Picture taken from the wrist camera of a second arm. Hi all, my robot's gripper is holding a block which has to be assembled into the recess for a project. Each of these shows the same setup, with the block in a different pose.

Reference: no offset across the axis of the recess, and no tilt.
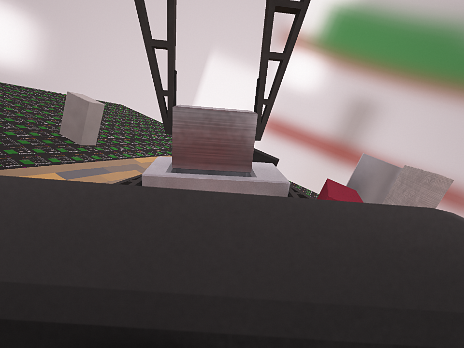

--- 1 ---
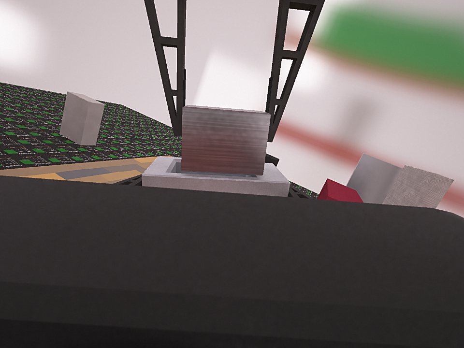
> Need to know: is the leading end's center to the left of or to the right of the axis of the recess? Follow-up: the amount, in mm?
right, 6.4 mm

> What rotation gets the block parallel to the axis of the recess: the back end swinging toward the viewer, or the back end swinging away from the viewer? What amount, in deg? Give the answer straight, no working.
0 degrees
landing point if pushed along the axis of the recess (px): (221, 170)
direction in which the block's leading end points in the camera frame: [-0.08, 0.95, 0.30]

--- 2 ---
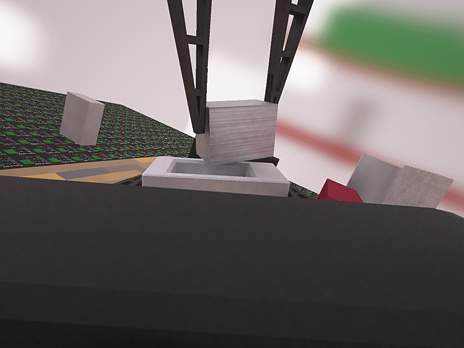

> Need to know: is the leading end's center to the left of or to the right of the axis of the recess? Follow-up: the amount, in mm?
right, 15.1 mm

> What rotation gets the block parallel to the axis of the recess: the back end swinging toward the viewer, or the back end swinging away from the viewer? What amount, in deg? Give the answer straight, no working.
away, 6 degrees
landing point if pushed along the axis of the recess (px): (233, 163)
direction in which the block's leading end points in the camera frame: [-0.02, 0.91, 0.40]

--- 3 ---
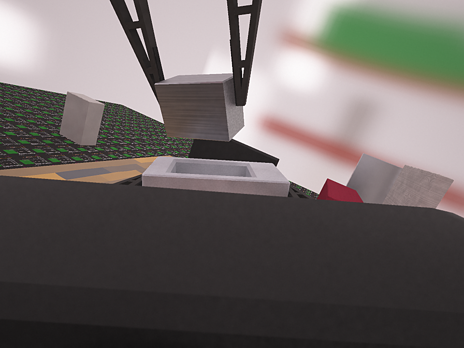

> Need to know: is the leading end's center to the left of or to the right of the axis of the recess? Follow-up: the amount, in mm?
left, 5.4 mm

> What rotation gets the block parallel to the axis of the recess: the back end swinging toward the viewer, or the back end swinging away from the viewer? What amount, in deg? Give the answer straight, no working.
away, 13 degrees
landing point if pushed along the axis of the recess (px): (204, 159)
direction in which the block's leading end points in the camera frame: [0.10, 0.85, 0.51]

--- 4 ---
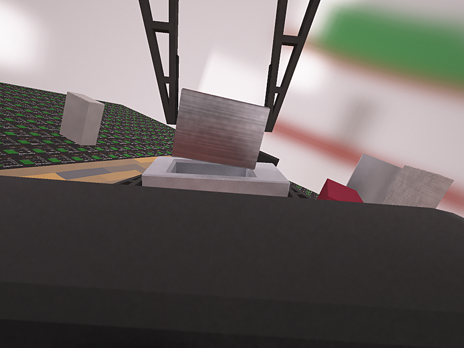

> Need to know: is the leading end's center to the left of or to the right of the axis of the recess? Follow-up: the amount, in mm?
0.0 mm
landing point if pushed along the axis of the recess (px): (211, 170)
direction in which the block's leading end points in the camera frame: [-0.21, 0.93, 0.29]

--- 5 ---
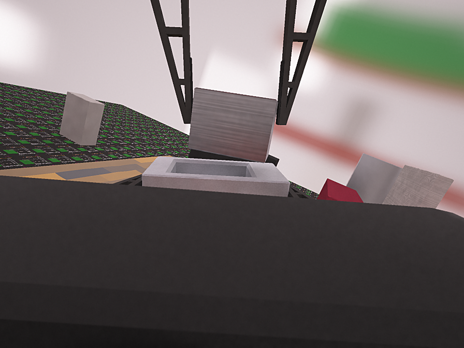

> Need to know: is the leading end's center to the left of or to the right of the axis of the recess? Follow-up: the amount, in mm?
right, 11.3 mm

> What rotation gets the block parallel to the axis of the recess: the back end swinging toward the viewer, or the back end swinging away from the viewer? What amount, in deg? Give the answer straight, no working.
toward, 2 degrees
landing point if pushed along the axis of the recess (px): (228, 168)
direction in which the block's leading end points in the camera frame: [-0.15, 0.95, 0.26]

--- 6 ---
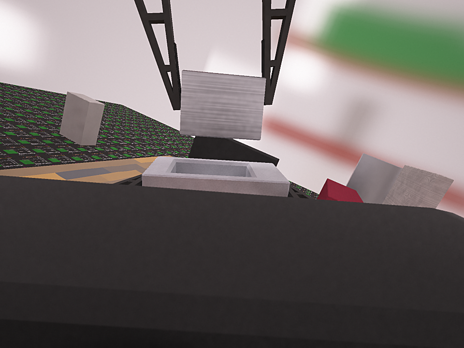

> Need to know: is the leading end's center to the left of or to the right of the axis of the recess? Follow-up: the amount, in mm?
right, 3.9 mm

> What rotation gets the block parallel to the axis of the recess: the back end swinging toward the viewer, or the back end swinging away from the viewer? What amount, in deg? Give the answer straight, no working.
toward, 8 degrees
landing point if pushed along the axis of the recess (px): (217, 166)
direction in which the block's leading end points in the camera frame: [-0.07, 0.98, 0.16]

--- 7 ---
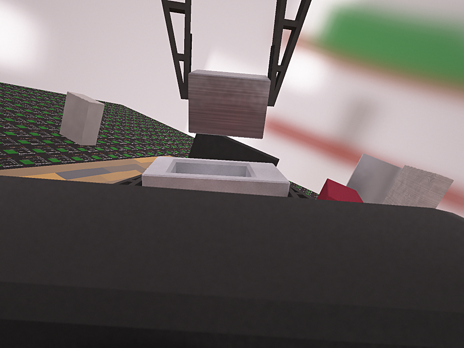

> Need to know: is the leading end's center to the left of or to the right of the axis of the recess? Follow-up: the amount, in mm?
right, 8.4 mm

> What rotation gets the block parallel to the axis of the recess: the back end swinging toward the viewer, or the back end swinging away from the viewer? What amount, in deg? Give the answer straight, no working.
away, 10 degrees
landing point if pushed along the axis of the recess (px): (224, 162)
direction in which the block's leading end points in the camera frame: [-0.08, 0.89, 0.46]
